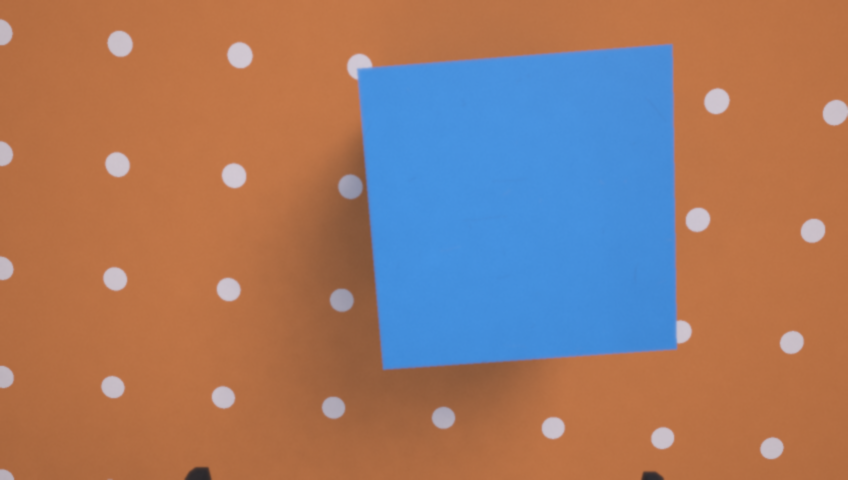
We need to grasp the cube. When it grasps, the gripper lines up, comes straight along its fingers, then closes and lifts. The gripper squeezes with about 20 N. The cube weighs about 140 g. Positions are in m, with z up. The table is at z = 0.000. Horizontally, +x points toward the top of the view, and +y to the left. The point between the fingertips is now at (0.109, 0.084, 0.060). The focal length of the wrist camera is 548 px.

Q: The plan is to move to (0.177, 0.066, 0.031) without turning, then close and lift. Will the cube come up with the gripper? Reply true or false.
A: true

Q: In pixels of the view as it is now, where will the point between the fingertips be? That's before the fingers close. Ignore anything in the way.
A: (511, 96)

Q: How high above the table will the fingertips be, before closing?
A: 0.031 m

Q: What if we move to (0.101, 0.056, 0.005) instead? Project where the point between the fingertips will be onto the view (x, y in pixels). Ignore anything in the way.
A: (529, 390)
